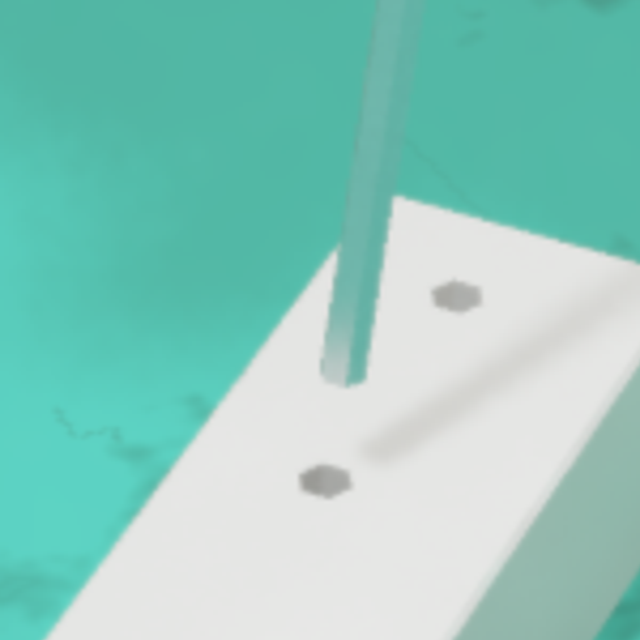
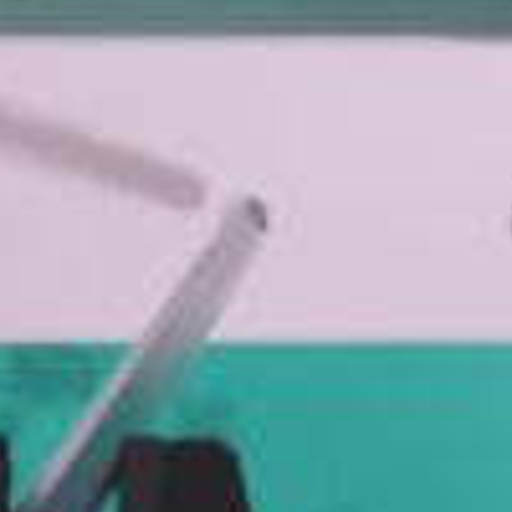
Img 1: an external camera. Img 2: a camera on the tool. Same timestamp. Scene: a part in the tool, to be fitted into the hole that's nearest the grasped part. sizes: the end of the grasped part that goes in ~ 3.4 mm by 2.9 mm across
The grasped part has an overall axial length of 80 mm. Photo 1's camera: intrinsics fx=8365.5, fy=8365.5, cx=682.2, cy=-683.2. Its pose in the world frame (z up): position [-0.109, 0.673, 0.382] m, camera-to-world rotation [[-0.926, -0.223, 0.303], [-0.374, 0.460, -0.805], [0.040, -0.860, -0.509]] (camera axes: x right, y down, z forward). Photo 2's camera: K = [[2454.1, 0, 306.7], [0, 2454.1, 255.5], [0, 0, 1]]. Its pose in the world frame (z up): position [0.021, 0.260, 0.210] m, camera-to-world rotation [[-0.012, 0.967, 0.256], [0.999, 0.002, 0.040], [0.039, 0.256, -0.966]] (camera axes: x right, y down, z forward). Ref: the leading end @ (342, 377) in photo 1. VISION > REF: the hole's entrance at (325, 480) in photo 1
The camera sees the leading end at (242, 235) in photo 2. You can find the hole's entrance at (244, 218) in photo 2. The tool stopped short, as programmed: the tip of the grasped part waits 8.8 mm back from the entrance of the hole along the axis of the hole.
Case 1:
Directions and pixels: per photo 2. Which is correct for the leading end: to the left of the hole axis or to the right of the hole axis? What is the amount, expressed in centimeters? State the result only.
0.03 cm left
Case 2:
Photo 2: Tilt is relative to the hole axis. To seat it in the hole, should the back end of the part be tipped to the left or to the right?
right
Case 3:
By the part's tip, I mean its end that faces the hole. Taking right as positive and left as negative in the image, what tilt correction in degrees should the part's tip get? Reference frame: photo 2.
-8°
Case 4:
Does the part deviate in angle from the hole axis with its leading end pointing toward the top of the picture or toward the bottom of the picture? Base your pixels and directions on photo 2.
down
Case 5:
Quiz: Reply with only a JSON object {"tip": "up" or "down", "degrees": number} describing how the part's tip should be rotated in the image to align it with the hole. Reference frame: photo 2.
{"tip": "up", "degrees": 4}
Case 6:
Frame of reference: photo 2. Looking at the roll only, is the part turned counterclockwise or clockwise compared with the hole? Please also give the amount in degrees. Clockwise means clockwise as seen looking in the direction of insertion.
Can't tell exactly from this view: probably between 21° clockwise and 7° counterclockwise. A closer look or another angle would help.
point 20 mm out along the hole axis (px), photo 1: (331, 242)
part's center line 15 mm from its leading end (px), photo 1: (371, 186)
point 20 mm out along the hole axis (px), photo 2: (248, 288)
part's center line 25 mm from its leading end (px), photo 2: (194, 307)
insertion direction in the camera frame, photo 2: [-0.04, -0.26, 0.97]
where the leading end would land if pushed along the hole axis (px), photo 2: (240, 207)
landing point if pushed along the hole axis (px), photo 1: (339, 480)
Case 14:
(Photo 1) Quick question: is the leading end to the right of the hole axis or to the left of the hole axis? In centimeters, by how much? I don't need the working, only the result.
0.10 cm right
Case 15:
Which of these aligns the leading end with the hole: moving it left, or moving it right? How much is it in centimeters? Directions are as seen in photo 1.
0.10 cm left
